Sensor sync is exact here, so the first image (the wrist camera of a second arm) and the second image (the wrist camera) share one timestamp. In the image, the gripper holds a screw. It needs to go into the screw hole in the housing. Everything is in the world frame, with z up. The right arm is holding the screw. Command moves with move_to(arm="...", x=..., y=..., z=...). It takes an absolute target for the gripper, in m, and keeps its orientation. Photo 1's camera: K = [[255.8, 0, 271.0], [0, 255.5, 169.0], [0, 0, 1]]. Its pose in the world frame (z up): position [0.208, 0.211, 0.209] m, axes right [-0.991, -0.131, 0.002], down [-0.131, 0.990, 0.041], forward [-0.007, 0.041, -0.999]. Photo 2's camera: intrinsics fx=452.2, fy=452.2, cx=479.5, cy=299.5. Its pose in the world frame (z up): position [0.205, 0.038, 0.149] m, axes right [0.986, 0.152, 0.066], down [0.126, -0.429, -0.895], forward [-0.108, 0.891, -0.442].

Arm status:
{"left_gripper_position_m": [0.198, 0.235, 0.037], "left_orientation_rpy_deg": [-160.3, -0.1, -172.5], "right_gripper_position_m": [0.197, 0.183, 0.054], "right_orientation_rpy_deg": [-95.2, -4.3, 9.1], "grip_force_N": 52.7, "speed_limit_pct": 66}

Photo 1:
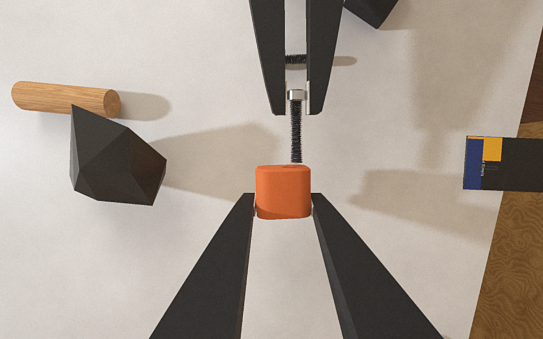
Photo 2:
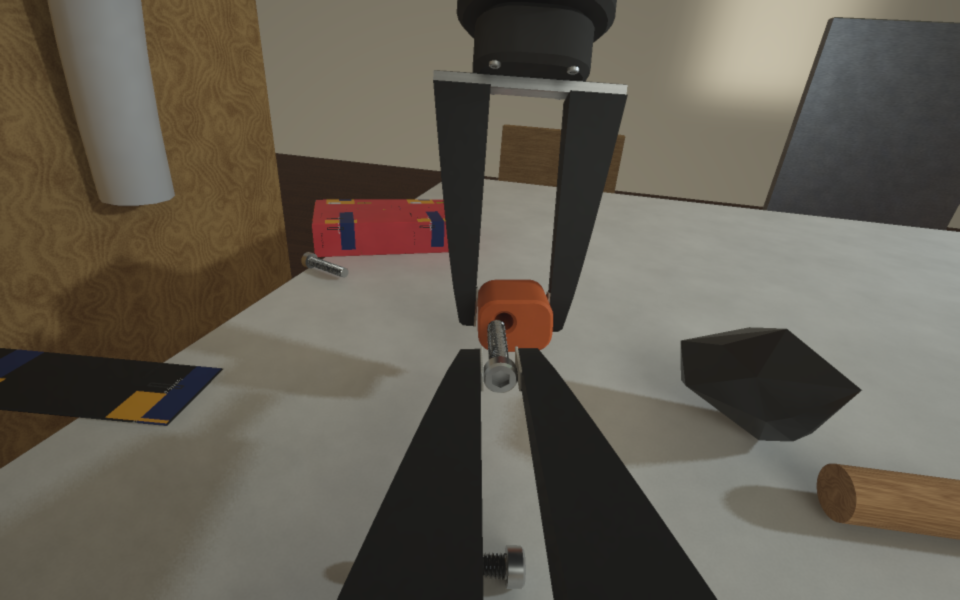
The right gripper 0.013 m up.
move_to(arm="right", x=0.197, y=0.183, z=0.067)
